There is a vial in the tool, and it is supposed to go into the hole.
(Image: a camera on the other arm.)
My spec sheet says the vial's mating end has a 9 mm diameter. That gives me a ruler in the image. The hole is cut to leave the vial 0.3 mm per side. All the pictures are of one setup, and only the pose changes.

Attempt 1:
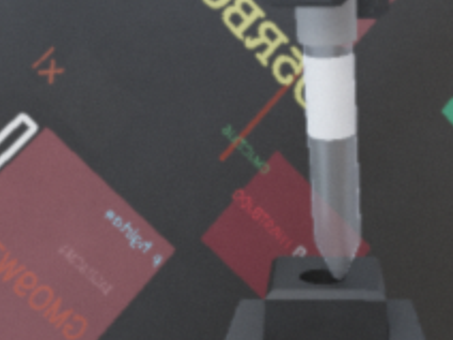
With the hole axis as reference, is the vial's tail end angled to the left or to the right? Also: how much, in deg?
left, 2.9°

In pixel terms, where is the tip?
[339, 276]

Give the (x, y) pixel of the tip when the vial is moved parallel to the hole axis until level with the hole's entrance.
[339, 279]

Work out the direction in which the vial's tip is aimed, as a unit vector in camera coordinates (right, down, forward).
[0.06, 0.94, 0.34]

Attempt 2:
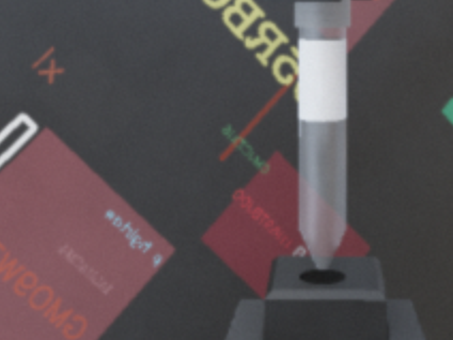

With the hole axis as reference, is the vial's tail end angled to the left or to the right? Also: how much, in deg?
0.0°

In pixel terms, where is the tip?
[322, 267]

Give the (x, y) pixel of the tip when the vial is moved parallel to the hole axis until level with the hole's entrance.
[322, 276]

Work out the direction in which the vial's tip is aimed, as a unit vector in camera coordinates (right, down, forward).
[0.00, 0.98, 0.18]

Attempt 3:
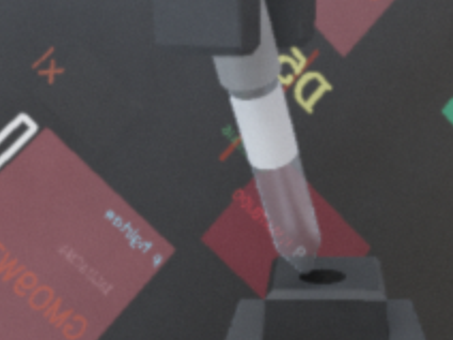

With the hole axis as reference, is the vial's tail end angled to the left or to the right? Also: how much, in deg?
left, 11.0°

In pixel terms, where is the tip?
[306, 270]

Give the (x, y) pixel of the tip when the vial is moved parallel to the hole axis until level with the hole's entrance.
[306, 273]

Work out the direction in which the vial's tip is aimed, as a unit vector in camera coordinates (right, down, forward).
[0.19, 0.79, 0.59]

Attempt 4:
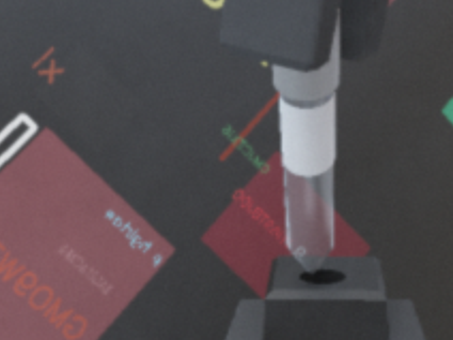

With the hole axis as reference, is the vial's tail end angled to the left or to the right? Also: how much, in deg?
left, 0.7°

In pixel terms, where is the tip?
[311, 268]

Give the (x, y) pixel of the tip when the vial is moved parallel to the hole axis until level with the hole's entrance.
[311, 278]

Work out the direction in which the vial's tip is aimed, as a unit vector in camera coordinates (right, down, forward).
[0.01, 0.73, 0.68]
